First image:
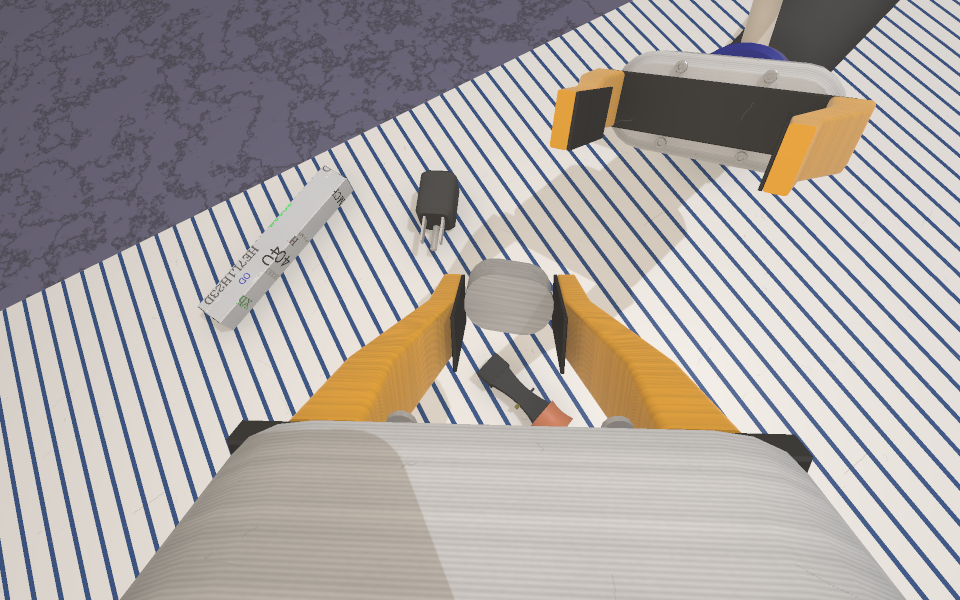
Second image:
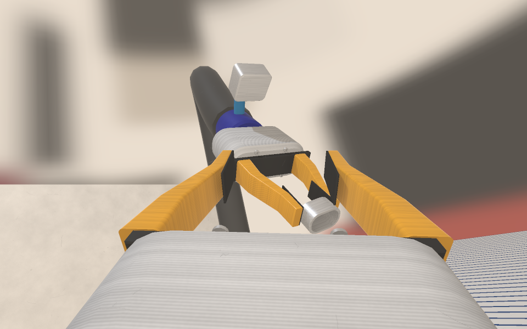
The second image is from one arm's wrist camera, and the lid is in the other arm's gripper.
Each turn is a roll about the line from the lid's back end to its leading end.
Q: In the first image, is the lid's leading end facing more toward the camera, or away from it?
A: away
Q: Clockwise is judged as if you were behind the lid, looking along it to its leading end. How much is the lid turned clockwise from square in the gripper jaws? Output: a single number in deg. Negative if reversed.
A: 10
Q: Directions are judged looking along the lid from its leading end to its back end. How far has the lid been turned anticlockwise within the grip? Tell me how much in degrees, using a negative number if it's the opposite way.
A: 10
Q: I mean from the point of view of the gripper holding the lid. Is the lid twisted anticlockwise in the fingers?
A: no
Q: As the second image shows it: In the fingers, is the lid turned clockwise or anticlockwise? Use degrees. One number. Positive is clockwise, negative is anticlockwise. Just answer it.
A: -10
